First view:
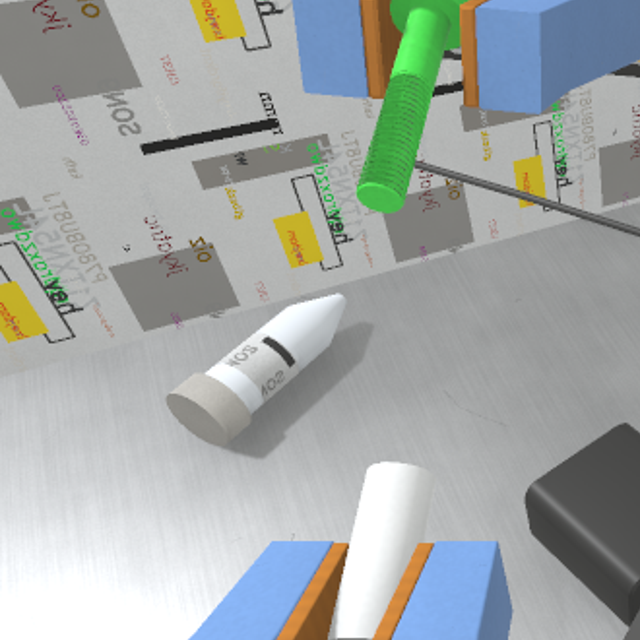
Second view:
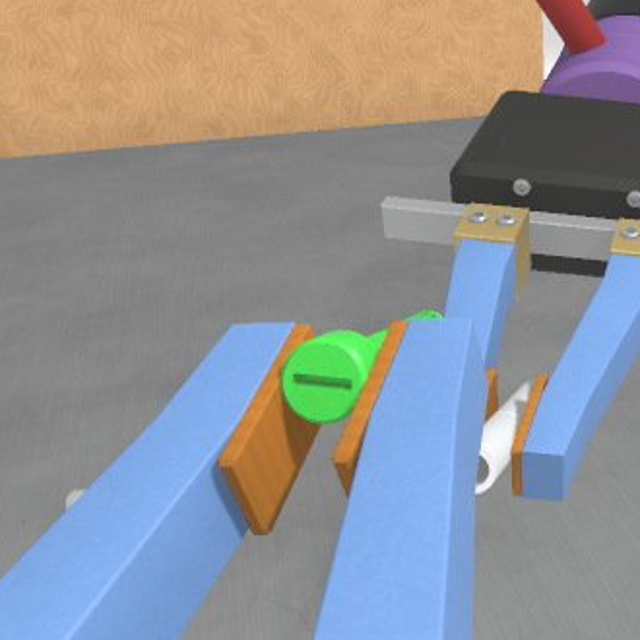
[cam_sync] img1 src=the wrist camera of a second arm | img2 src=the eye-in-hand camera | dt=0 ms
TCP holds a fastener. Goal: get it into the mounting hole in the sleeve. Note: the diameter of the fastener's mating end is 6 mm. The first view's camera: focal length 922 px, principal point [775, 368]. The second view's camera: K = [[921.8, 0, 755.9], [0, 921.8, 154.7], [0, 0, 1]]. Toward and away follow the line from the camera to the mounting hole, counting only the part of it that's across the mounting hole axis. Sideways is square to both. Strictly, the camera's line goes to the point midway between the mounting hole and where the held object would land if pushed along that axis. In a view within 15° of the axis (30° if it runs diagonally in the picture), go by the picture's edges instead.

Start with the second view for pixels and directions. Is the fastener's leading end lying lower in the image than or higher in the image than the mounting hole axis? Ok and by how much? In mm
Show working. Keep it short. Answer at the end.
Tip at [429, 327], mounting hole at [472, 470]
Gap along the axis ≈ 24.9 mm
Pushed straight in, it lands at [471, 304]
Its miss has a component of 165.3 px toward the top of the picture
Scale that way ≈ 4.98 px/mm
Offset = 165.3 / 4.98 = 33.2 mm
Final answer: 33.2 mm higher
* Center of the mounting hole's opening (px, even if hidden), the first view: [401, 475]
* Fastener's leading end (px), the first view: [379, 199]
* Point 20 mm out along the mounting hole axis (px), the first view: [426, 358]
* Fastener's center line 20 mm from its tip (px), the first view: [410, 88]
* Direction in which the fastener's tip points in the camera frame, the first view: [-0.01, 0.87, -0.49]
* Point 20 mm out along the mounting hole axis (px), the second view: [440, 507]
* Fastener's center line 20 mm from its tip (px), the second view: [383, 350]
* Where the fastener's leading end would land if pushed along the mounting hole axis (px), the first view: [334, 366]
